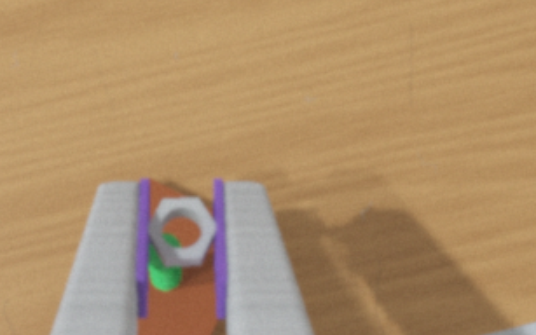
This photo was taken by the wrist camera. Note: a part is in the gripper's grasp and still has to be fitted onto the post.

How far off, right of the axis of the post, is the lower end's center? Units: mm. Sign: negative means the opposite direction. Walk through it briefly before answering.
Lower end at (181, 236), post at (164, 249)
Gap along the axis ≈ 7.2 mm
Pushed straight on, it lands at (181, 247)
Its miss has a component of 17.7 px right
Scale that way ≈ 5.95 px/mm
Offset = 17.7 / 5.95 = 3.0 mm
So: 3.0
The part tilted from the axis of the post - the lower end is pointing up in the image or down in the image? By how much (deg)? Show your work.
Lower end at (181, 236)
10 mm back along its center line: (181, 218)
If it were straight, that would be at (182, 220)
The difference has a component of 1.9 px up in the image
At about 6.47 px/mm, that's 1.9 / 6.47 = 0.3 mm
Its upper end leans asin(0.3 / 10) = 2° that way, so its lower end points down in the image
So: Down, 2°
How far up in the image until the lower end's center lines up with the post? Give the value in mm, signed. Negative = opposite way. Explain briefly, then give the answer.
Lower end at (181, 236), post at (164, 249)
Gap along the axis ≈ 7.2 mm
Pushed straight on, it lands at (181, 247)
Its miss has a component of 1.8 px up in the image
Scale that way ≈ 5.88 px/mm
Offset = 1.8 / 5.88 = 0.3 mm
So: -0.3
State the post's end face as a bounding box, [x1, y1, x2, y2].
[146, 232, 181, 266]
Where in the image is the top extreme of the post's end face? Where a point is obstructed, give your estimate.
(164, 232)
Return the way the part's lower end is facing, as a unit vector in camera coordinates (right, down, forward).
[0.00, 0.41, 0.91]
